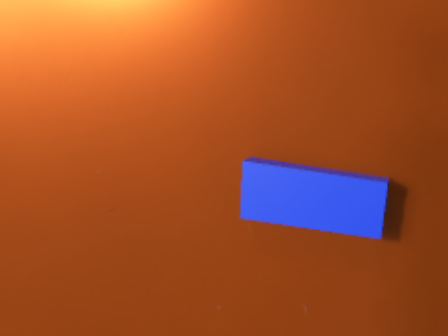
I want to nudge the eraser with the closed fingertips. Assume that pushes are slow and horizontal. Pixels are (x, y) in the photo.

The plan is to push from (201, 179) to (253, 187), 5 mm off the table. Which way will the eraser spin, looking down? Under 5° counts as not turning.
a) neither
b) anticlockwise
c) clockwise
a
